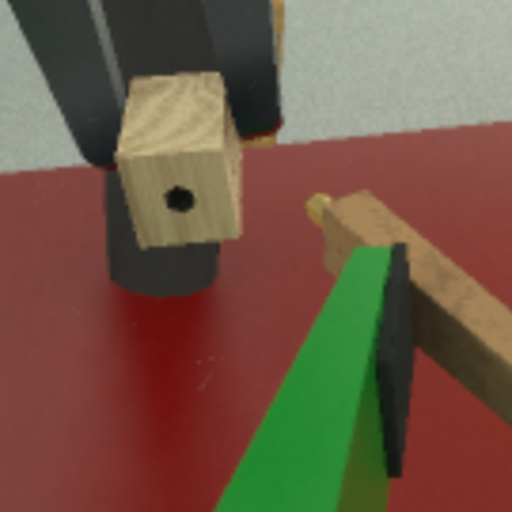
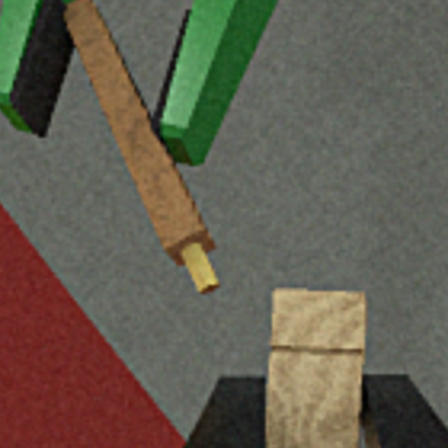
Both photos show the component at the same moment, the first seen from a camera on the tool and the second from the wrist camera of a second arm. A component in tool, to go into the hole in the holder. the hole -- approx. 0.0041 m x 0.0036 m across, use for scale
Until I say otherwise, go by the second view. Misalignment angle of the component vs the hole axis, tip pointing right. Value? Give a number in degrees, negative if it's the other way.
28.6

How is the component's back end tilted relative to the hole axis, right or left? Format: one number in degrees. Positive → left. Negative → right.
28.6

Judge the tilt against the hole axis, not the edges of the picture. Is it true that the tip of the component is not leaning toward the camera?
No

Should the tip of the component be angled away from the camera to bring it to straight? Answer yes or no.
yes

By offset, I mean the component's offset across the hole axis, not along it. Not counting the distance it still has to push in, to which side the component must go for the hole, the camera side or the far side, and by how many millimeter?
To the camera side, 3.7 mm.

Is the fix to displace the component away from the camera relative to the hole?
No

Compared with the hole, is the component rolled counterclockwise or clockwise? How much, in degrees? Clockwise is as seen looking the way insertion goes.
Unclear from this view: somewhere between 29.0° clockwise and 6.0° counterclockwise. I'd look again from closer, or from another side.
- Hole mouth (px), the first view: (179, 199)
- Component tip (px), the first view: (316, 205)
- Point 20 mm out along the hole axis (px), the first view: (170, 290)
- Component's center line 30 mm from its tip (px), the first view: (454, 321)
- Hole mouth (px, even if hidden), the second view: (322, 302)
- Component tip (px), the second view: (209, 288)
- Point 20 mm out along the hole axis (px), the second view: (329, 175)
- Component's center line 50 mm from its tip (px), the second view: (92, 36)
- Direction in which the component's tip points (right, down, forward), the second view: [0.42, 0.85, -0.33]
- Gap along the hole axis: 1.7 mm
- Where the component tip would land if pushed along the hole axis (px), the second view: (209, 299)
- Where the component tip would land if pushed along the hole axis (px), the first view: (315, 198)

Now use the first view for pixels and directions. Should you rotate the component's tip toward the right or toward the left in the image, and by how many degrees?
Toward the right, 29.1°
